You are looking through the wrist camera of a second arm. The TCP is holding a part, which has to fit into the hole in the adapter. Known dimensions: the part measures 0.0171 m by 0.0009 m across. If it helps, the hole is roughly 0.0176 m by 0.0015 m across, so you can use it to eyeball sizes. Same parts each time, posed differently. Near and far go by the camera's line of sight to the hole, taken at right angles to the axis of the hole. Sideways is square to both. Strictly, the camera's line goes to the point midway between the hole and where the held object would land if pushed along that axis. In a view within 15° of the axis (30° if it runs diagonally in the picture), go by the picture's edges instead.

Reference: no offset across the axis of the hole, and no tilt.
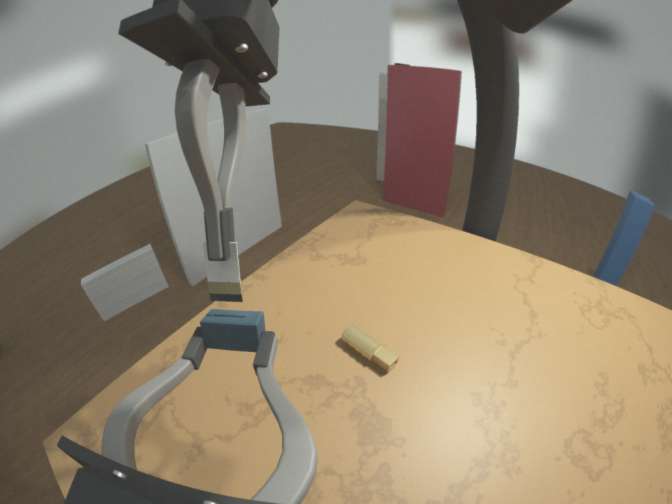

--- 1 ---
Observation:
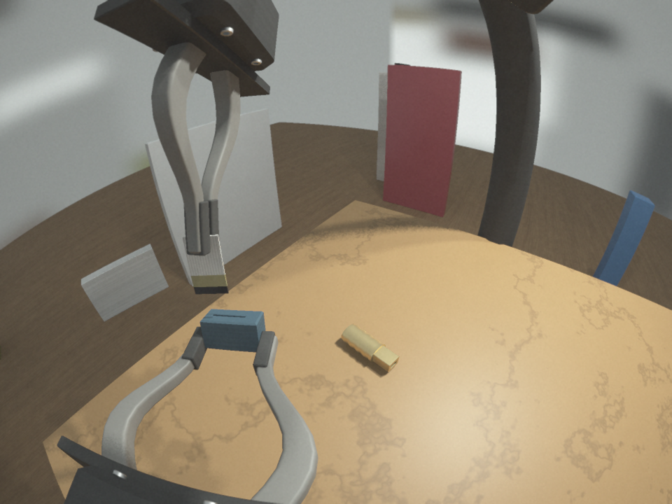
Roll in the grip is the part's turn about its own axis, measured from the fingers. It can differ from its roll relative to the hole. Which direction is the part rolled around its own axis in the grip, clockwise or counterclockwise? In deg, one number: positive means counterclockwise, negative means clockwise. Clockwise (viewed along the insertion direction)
11
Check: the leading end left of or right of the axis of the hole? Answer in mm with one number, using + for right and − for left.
-6.5
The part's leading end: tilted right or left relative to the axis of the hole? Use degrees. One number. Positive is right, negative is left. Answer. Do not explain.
4
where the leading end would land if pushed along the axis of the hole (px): [215, 317]
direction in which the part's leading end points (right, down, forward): [0.00, 0.91, 0.41]
